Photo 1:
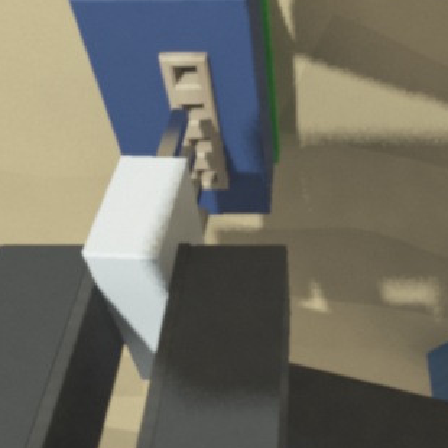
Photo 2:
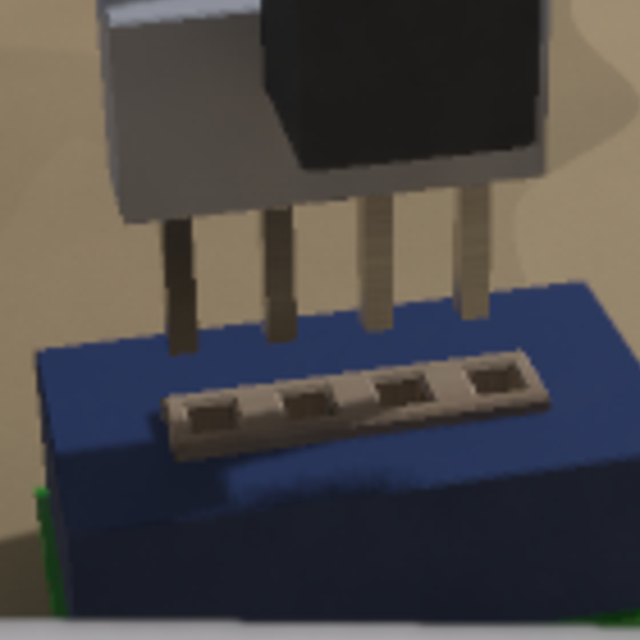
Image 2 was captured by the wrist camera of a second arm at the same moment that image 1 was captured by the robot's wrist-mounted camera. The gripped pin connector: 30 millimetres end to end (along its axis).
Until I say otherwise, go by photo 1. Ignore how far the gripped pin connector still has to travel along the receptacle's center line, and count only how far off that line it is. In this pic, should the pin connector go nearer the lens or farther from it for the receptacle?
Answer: Nearer
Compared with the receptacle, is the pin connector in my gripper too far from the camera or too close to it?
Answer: It's too far from the camera.
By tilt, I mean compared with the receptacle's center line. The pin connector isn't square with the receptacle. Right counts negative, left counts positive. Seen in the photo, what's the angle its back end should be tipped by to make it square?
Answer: -3°
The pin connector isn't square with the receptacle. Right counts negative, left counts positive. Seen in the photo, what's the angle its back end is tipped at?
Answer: 3°
